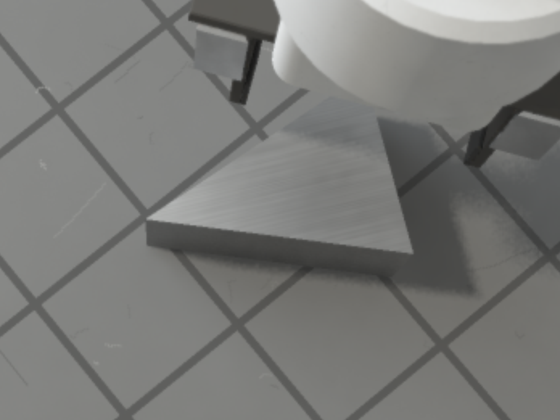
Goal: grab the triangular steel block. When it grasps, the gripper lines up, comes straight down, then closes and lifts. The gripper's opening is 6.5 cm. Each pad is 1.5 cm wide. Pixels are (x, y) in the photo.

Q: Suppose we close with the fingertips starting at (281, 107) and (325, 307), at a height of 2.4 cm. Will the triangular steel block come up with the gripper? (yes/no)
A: yes
